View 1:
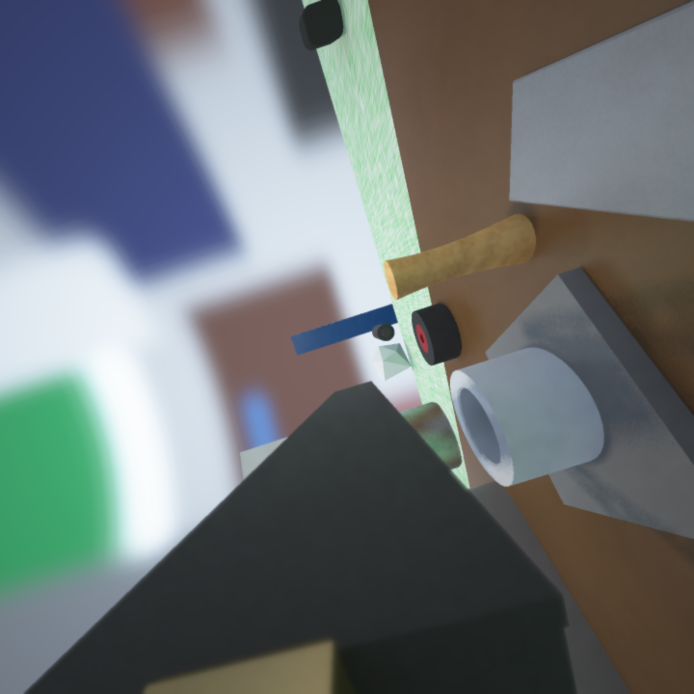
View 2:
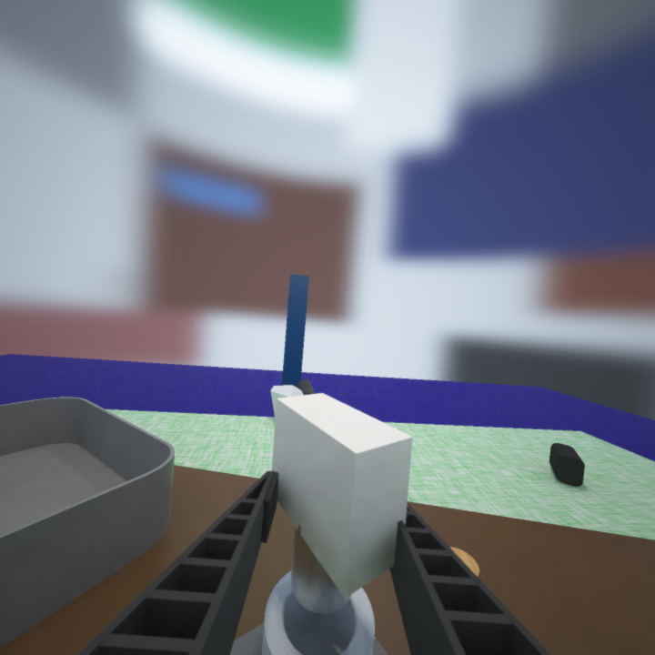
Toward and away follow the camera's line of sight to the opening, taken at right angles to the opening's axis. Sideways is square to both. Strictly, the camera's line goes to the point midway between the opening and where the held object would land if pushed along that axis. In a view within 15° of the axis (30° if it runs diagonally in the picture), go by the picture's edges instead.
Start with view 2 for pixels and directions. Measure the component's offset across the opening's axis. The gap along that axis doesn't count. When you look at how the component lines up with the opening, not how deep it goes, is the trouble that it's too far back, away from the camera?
Yes
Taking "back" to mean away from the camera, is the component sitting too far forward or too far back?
too far back
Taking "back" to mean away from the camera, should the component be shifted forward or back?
forward
